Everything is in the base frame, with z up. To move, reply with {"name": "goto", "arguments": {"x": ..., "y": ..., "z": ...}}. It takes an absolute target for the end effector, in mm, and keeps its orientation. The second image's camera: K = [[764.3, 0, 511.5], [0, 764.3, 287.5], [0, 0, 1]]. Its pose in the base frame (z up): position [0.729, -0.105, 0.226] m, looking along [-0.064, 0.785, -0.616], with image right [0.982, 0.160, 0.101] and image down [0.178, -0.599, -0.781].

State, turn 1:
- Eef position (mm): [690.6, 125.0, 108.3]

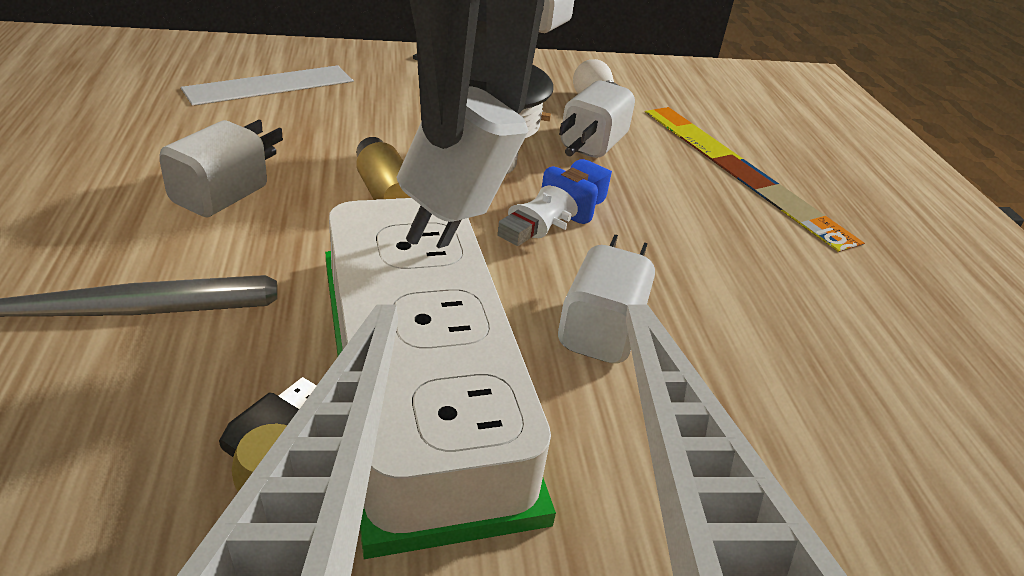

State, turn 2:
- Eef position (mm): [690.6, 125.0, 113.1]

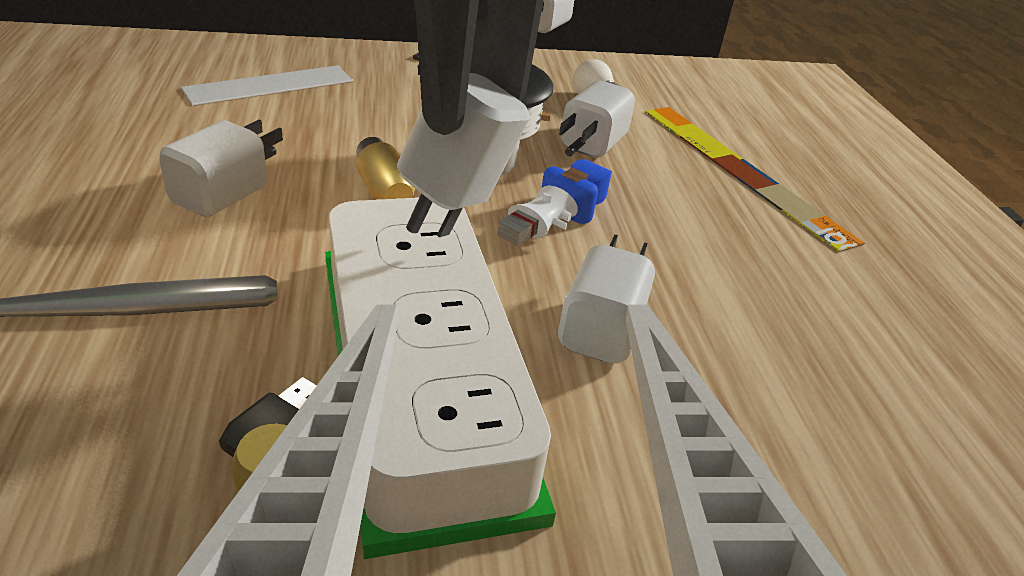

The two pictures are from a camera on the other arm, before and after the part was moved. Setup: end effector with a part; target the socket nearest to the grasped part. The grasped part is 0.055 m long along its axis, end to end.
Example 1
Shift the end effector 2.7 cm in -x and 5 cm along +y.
{"name": "goto", "arguments": {"x": 663.6, "y": 175.0, "z": 113.1}}
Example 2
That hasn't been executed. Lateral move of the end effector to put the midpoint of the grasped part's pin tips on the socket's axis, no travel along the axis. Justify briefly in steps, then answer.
Now at [690.6, 125.0, 113.1]
Move by [-1.8, 4.8, 0.0]
x: 690.6 - 1.8 = 688.8
y: 125.0 + 4.8 = 129.8
z: 113.1 + 0.0 = 113.1
Final answer: {"name": "goto", "arguments": {"x": 688.8, "y": 129.8, "z": 113.1}}
